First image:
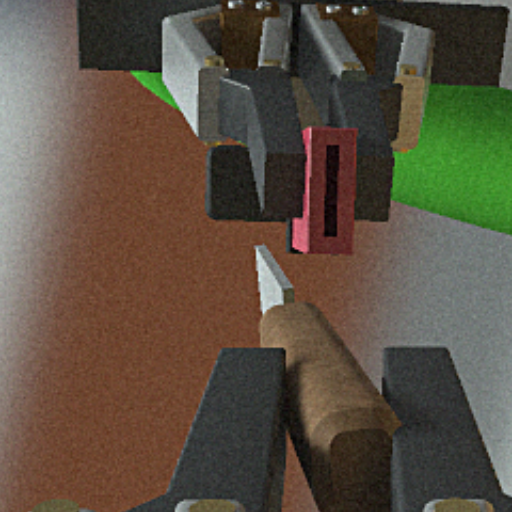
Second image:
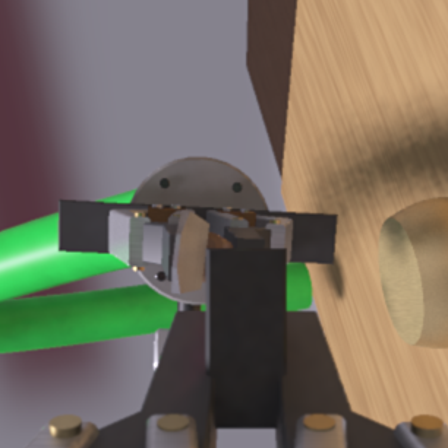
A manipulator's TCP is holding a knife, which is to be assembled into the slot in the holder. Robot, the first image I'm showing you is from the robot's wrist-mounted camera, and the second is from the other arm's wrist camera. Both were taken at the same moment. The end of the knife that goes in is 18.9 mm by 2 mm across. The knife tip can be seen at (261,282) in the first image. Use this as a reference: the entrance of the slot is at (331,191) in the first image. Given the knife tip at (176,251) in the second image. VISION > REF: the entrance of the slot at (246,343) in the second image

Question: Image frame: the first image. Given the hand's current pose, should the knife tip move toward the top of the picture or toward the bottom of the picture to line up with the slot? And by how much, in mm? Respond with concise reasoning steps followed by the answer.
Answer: Tip at (261,282), slot at (331,191)
Gap along the axis ≈ 3.3 mm
Pushed straight in, it lands at (260,281)
Its miss has a component of 90.4 px toward the bottom of the picture
Scale that way ≈ 4.59 px/mm
Offset = 90.4 / 4.59 = 19.7 mm
So: Up, 19.7 mm
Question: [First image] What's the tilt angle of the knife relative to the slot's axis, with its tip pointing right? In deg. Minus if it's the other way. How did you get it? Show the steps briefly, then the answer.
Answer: Tip at (261,282)
50 mm back along its center line: (286,329)
If it were straight, that would be at (276,300)
The difference has a component of 9.9 px right
At about 5.57 px/mm, that's 9.9 / 5.57 = 1.8 mm
Its rear end leans asin(1.8 / 50) = 2° that way, so its tip points left
So: -2
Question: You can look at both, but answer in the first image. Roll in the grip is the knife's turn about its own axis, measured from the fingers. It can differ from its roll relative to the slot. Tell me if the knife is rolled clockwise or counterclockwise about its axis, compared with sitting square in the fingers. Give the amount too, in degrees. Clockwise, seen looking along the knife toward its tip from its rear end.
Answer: Counterclockwise, 5 deg
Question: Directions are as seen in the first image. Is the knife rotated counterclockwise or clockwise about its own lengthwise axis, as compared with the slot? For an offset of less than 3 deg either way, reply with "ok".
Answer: Counterclockwise
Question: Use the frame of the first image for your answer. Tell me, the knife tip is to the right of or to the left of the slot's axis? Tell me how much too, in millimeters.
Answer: Left, 15.8 mm
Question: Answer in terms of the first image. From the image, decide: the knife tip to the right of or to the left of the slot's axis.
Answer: Left
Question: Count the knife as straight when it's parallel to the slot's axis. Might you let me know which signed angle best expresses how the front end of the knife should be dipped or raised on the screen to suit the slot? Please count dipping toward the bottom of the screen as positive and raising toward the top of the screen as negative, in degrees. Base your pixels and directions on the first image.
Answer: +6°
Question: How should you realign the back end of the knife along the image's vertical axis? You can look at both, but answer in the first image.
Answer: Tilt it up
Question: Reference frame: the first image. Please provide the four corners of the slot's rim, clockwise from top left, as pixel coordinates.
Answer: (326,145), (339,145), (336,236), (323,236)
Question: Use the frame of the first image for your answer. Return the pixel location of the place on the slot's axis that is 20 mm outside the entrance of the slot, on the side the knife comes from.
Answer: (342,190)
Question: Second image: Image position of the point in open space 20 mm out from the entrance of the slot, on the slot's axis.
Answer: (246,345)
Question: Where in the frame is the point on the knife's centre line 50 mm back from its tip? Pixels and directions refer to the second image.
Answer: (198,255)
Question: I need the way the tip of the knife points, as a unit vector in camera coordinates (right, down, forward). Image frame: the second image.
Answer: [-0.04, 0.10, -0.99]
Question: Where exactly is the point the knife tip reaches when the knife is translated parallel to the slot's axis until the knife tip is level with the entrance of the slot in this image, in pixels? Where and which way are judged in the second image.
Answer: (175,249)
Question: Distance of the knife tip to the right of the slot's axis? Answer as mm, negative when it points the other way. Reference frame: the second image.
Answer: -15.2
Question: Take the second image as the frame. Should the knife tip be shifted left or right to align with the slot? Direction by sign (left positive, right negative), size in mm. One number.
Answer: -15.2
